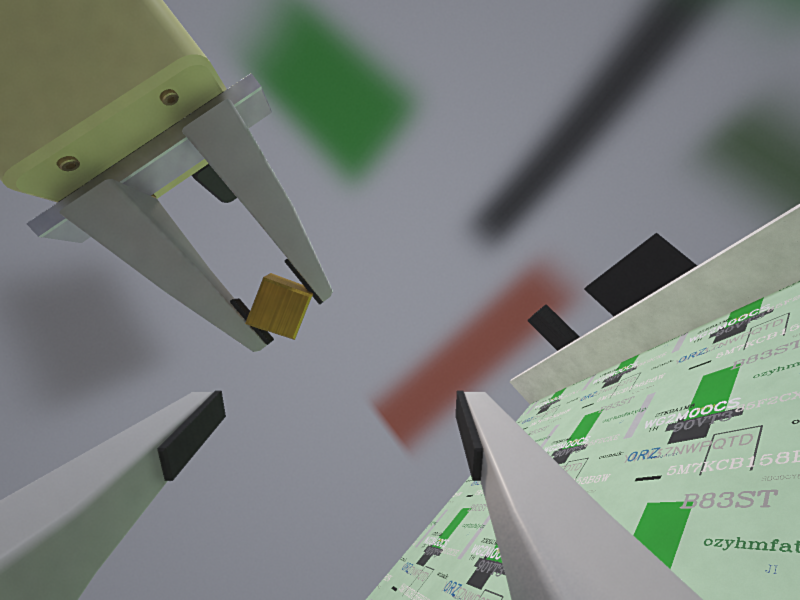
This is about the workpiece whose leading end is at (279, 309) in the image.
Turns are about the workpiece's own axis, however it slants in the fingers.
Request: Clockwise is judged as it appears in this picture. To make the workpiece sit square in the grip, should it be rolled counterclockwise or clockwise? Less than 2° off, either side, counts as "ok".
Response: clockwise

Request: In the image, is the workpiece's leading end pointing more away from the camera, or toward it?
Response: toward

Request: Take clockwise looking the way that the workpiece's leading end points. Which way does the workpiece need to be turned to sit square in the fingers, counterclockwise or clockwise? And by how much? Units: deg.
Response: 31° counterclockwise
